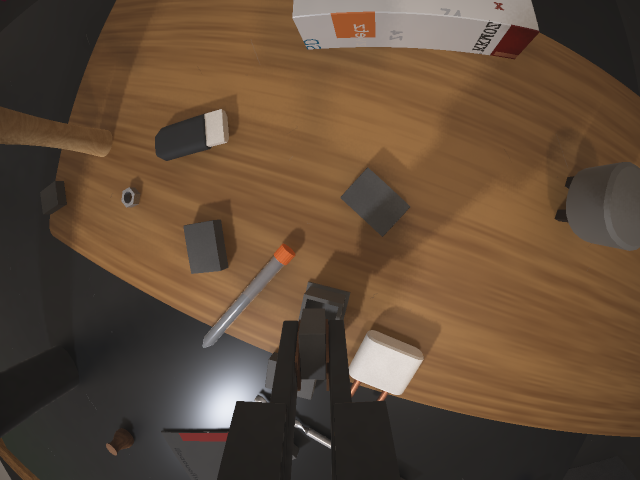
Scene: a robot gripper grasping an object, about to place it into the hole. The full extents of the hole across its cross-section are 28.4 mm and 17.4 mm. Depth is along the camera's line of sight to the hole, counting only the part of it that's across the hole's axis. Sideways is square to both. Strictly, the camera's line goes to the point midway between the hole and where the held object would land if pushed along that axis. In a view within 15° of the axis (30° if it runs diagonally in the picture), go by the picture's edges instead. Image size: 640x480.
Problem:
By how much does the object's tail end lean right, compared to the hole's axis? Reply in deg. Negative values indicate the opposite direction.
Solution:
9.0
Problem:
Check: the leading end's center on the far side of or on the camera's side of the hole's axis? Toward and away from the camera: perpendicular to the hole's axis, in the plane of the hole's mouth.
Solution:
camera's side
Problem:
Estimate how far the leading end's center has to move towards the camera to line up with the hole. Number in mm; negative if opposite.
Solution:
-3.8
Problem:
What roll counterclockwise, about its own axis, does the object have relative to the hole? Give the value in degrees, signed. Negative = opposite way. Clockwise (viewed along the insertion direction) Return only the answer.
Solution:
13.5
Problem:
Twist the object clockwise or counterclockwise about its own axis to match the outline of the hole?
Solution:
clockwise
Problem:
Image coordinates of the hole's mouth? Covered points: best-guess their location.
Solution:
(317, 326)
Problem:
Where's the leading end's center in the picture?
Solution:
(314, 328)
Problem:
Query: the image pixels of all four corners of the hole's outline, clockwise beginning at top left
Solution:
(306, 298), (338, 306), (326, 353), (296, 344)
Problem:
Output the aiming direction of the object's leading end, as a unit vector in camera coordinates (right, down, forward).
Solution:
[0.01, -0.13, 0.99]
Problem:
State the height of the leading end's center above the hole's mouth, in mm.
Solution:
12.2 mm
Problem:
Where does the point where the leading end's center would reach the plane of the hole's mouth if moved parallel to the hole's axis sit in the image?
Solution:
(318, 320)
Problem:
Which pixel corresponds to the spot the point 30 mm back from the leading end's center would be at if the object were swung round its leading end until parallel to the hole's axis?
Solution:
(301, 354)
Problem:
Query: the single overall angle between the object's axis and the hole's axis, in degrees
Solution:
9.3°
